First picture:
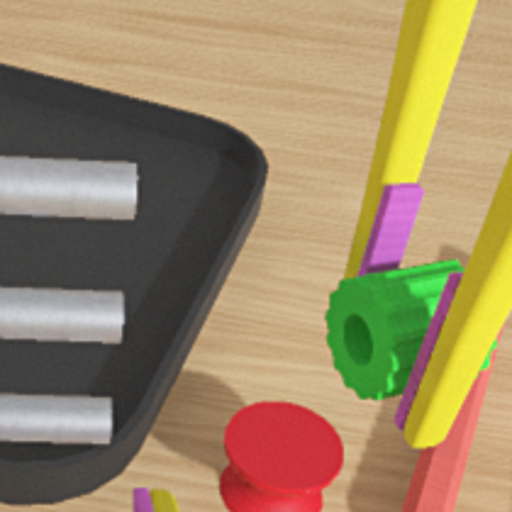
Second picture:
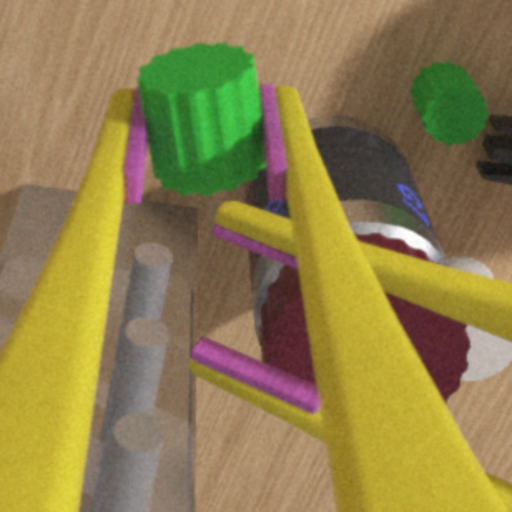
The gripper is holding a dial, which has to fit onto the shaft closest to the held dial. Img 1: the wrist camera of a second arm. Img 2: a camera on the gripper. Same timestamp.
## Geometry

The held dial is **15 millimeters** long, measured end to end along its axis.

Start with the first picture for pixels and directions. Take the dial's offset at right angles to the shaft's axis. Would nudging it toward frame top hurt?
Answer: No
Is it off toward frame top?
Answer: No
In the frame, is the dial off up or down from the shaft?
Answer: down
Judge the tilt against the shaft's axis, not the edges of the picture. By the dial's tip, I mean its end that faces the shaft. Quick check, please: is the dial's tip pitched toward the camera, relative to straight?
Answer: Yes
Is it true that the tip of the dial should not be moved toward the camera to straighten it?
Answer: Yes
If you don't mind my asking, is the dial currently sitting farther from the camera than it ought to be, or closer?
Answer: closer
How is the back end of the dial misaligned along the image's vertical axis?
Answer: Tilted up
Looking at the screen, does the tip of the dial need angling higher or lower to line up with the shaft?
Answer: Higher
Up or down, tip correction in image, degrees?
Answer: Up 12.2°
